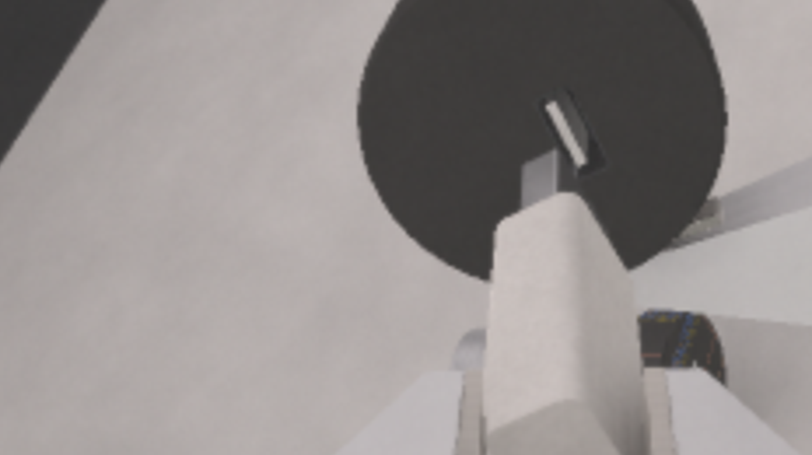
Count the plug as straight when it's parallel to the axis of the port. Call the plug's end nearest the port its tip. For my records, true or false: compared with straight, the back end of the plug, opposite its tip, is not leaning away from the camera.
False
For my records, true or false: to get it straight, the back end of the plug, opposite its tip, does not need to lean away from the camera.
True
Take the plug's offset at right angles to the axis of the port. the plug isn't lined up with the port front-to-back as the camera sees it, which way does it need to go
back, away from the camera
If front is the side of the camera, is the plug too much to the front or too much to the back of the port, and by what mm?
Too much to the front, 2.3 mm.
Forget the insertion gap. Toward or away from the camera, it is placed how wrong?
Too much toward the camera
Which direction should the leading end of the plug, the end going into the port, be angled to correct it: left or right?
right
